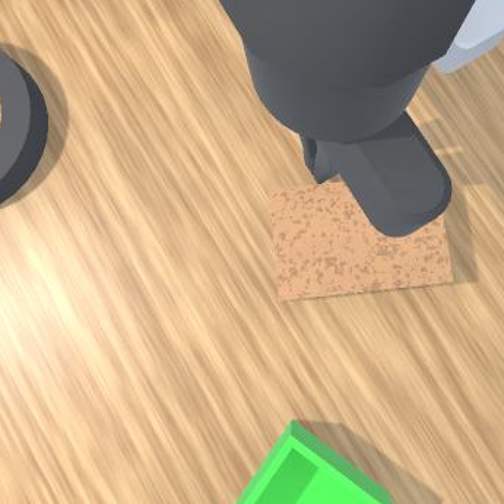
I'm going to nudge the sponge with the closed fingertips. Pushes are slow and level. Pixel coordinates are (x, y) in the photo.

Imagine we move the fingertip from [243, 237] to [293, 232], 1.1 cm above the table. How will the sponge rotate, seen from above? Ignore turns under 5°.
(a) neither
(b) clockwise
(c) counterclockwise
a
